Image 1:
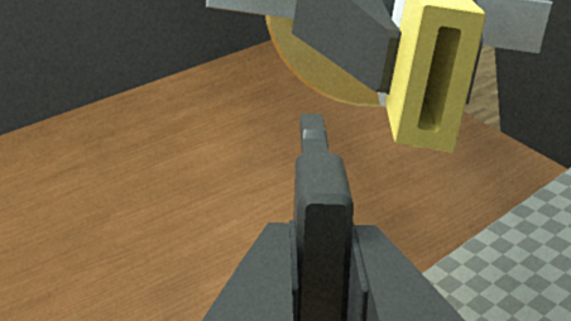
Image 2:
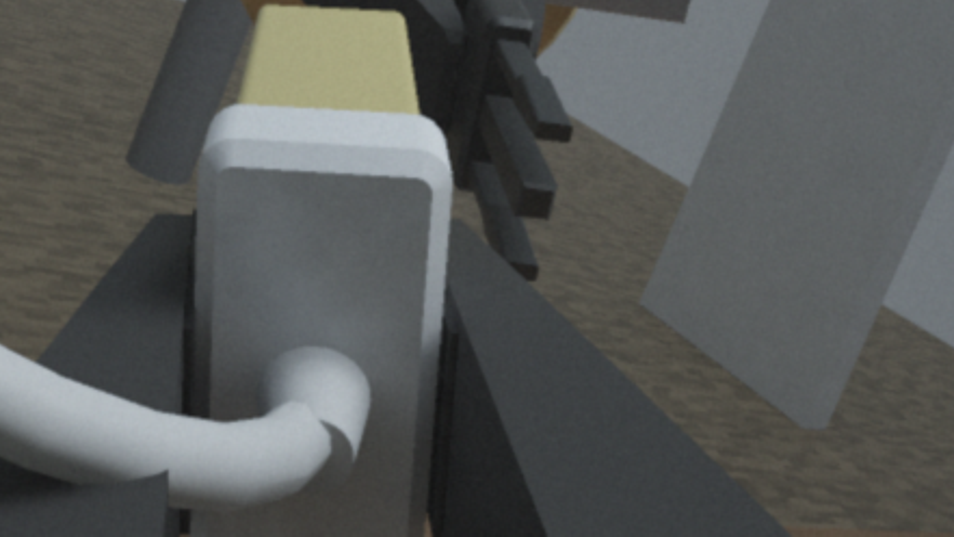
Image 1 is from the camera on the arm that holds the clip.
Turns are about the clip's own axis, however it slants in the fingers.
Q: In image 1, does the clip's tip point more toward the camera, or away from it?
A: Away
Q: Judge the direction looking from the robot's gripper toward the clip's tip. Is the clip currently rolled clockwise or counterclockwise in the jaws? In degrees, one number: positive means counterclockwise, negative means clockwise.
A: 0
